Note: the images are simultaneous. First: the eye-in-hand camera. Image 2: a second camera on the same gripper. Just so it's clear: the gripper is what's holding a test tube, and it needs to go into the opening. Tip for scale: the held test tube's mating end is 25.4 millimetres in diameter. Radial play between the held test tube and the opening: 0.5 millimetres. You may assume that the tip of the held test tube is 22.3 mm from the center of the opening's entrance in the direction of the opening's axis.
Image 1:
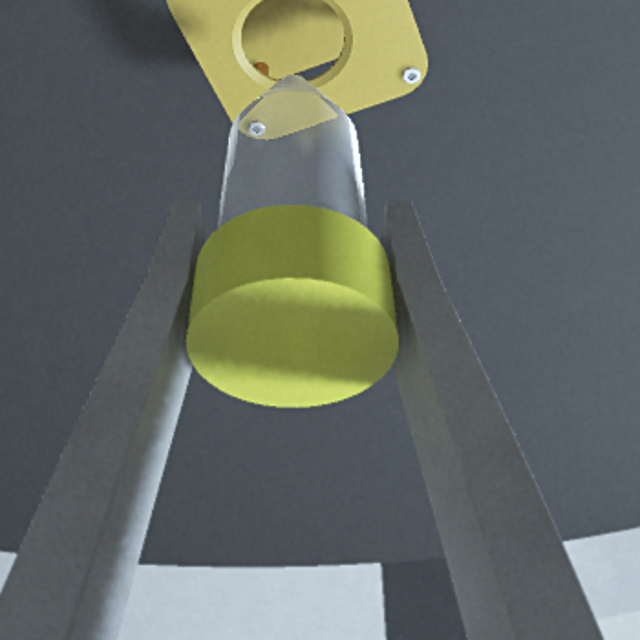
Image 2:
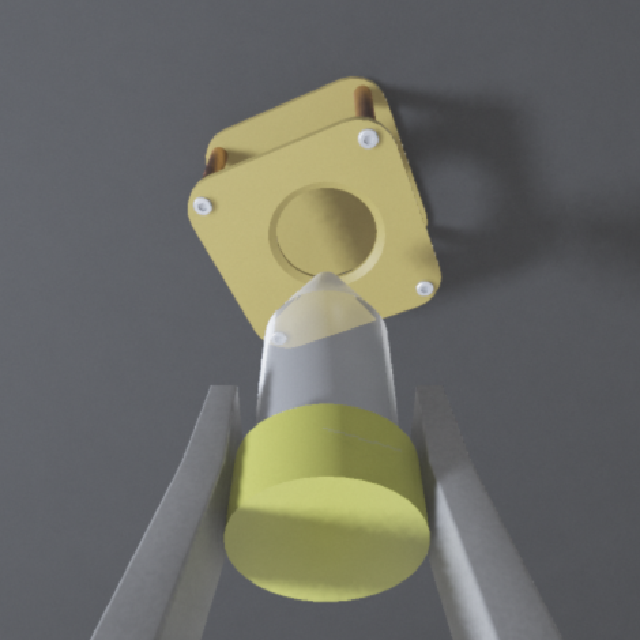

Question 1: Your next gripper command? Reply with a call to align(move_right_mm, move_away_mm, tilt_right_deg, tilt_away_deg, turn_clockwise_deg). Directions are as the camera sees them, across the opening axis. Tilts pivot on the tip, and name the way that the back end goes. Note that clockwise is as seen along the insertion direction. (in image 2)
align(0.1, 0.1, 0, 0, 0)
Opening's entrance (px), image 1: [292, 41]
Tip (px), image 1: [292, 86]
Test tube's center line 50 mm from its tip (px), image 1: [292, 241]
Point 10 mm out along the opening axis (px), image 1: [292, 60]
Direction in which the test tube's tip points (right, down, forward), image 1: [0.00, -0.63, 0.78]
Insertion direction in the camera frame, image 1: [0.00, -0.63, 0.78]
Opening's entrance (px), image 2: [326, 237]
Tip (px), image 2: [326, 283]
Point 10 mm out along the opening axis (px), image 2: [326, 257]
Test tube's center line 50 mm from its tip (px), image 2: [326, 436]
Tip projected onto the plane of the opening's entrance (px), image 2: [326, 237]
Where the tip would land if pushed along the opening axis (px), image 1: [292, 41]
